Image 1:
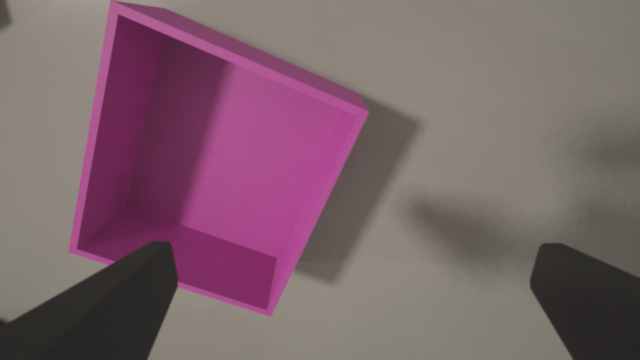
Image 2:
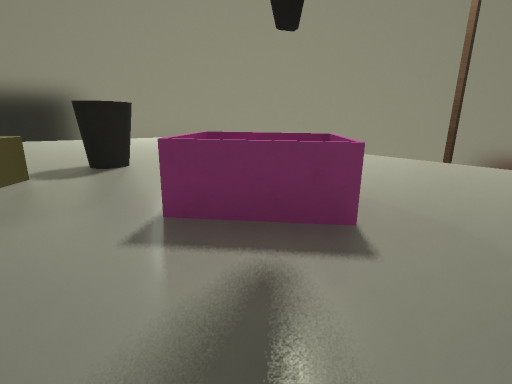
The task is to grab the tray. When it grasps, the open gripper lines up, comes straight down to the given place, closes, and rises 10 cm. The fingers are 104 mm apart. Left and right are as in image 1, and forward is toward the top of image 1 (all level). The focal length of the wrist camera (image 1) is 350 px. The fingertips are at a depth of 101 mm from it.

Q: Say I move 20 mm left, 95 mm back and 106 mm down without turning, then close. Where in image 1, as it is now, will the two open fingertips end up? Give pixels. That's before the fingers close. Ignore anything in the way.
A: (228, 284) and (382, 284)

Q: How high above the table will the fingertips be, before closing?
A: 28 mm

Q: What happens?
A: A finger hits the tray on the way in.

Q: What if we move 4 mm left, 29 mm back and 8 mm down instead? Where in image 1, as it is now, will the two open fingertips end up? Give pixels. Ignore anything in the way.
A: (184, 317) and (488, 319)
